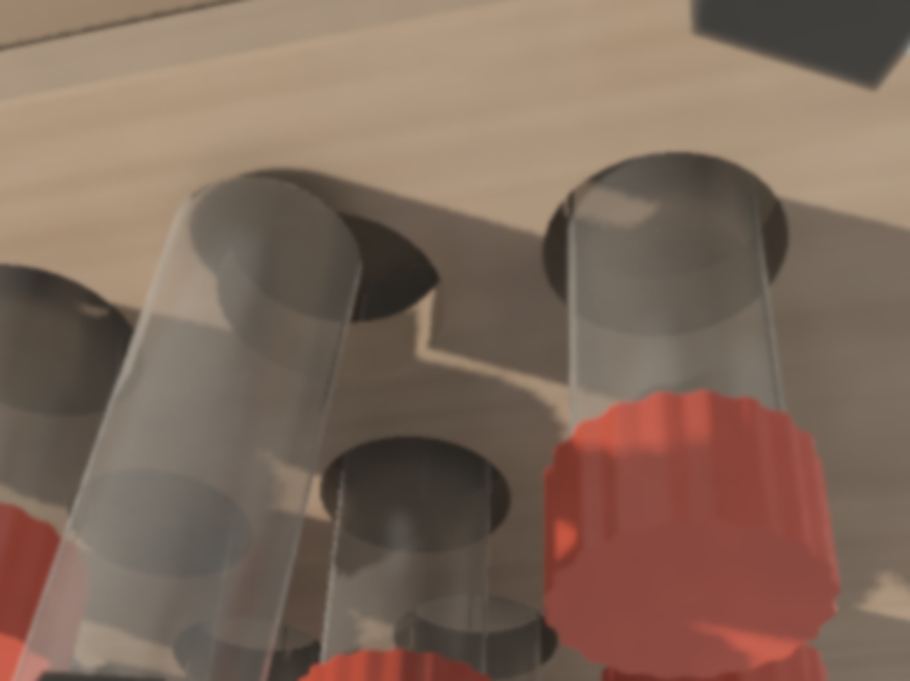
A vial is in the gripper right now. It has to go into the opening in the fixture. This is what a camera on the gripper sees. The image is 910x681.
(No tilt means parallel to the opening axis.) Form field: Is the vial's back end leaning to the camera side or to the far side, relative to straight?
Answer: The back end leans 3° to the far side.
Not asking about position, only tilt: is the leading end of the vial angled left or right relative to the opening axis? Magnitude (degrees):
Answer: 5° right
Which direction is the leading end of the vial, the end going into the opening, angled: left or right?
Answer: right
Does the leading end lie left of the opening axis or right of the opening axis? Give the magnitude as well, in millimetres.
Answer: 5.4 mm left
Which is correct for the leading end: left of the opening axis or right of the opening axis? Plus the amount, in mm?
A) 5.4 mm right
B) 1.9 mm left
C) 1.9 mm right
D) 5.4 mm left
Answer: D
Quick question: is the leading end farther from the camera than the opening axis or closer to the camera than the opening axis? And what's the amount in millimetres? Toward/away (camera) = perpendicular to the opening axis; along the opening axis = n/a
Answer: 5.6 mm closer
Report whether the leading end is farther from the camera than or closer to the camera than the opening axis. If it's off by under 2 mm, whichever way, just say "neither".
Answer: closer
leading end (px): [269, 243]
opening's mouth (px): [331, 300]
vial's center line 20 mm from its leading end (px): [210, 449]
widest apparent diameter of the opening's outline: 230 px
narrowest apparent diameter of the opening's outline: 165 px
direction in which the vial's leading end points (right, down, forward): [0.14, -0.83, 0.54]
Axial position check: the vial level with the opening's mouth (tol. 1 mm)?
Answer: yes
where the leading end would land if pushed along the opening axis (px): [271, 236]
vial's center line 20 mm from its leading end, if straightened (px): [234, 445]
